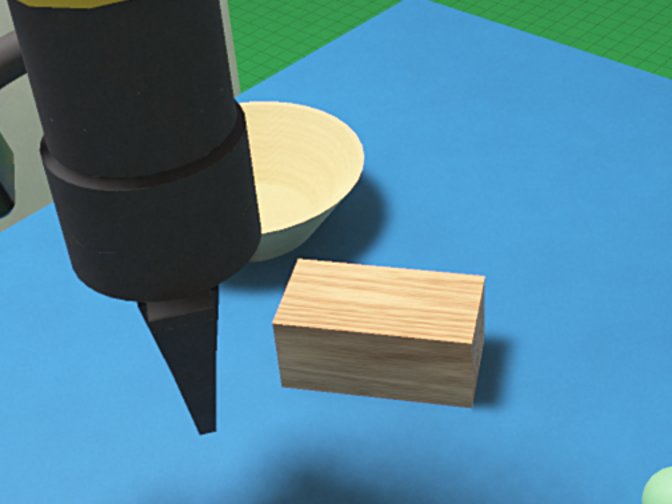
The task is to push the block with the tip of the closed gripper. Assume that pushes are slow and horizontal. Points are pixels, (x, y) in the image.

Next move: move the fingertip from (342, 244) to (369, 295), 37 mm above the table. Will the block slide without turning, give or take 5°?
No
